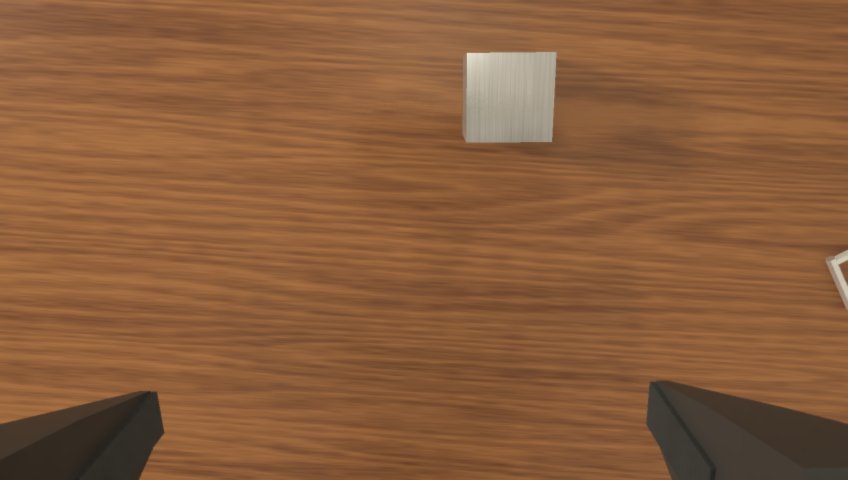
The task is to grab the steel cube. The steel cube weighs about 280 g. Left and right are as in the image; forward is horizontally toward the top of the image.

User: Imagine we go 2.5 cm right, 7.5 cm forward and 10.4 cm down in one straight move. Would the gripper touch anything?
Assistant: No
